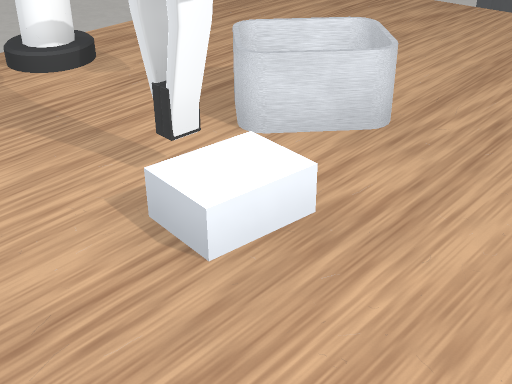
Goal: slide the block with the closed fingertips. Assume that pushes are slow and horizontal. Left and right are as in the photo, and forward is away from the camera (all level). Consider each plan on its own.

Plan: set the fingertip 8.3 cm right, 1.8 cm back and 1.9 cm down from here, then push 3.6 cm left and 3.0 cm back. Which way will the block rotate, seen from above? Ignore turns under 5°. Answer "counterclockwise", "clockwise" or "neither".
neither

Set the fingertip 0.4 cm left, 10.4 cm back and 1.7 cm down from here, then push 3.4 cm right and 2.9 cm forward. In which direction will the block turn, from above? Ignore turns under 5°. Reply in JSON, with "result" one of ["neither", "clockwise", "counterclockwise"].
{"result": "counterclockwise"}

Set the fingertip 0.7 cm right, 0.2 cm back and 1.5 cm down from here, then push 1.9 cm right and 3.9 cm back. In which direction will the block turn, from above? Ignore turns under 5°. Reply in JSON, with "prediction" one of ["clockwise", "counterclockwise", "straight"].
{"prediction": "straight"}

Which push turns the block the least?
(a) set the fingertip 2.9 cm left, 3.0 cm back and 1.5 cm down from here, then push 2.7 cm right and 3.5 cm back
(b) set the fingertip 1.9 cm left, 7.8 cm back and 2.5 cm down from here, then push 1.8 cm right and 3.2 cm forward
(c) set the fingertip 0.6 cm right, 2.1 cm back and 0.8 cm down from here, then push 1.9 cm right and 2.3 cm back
(c)

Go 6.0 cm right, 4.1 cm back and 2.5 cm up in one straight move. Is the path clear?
Yes

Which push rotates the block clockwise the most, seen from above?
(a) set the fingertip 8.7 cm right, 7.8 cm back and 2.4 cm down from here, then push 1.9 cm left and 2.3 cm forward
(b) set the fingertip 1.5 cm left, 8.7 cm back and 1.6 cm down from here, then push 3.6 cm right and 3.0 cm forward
(b)

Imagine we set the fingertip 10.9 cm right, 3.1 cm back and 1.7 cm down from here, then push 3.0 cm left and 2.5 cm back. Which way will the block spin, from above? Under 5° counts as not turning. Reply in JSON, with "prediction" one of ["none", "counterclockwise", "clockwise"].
{"prediction": "clockwise"}

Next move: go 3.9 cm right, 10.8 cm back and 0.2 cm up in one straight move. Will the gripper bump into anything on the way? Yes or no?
Yes

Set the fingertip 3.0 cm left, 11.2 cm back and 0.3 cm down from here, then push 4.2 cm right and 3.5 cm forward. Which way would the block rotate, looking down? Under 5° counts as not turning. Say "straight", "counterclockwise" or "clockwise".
straight

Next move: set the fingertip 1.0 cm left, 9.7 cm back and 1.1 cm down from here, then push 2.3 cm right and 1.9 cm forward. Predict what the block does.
It slides along with almost no turn.

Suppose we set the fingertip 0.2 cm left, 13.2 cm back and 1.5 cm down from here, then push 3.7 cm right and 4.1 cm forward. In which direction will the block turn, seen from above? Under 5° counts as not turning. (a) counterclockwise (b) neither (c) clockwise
a

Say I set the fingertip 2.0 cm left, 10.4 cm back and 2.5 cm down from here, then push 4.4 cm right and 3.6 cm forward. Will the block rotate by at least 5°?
No.

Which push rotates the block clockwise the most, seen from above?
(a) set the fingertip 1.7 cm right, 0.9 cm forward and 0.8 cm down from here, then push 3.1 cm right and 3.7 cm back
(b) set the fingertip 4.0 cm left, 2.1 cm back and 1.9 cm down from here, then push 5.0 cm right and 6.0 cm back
(a)
